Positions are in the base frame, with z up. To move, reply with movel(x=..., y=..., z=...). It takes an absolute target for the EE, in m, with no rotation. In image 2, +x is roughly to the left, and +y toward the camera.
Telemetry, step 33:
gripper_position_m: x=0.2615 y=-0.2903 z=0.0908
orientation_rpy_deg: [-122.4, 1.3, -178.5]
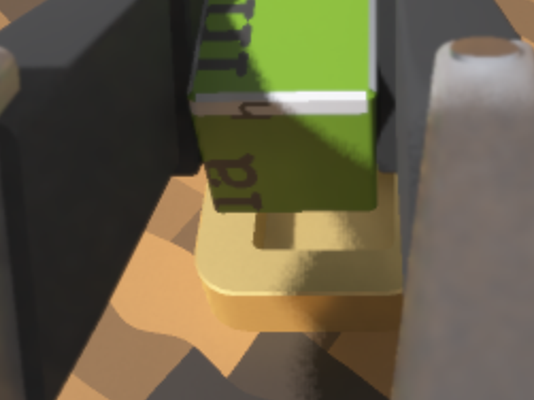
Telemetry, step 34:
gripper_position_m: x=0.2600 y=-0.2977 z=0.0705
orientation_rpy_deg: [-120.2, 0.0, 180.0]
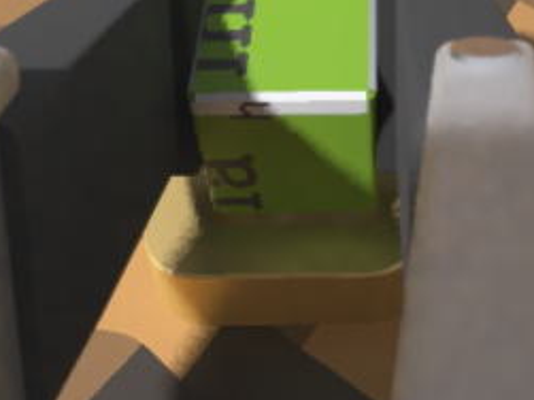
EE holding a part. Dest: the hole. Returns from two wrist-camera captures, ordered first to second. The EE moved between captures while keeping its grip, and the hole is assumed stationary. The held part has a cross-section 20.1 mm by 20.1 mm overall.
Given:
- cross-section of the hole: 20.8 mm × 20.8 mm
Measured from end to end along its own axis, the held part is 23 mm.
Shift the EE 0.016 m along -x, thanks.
movel(x=0.2440, y=-0.2977, z=0.0705)
